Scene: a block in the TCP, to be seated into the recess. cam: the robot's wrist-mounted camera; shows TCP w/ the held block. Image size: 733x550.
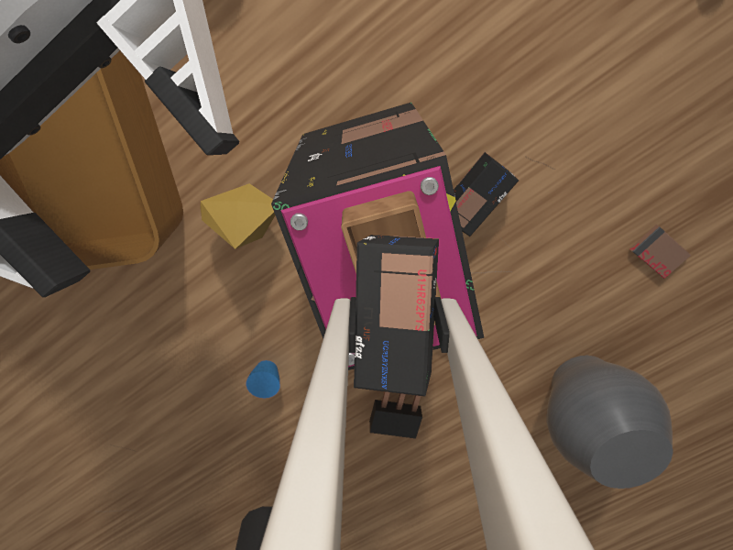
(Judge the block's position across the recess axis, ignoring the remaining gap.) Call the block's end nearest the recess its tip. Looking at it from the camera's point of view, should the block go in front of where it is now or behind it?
behind
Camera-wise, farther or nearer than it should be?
Nearer
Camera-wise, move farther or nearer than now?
Farther
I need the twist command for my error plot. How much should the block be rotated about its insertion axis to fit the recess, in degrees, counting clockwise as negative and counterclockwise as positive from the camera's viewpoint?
16°
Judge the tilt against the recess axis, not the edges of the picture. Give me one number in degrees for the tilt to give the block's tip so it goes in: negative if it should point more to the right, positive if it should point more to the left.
+11°
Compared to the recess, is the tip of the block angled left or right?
Right.
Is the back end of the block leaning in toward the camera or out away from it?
toward
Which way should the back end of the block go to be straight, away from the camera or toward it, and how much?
Away from the camera, 18 degrees.
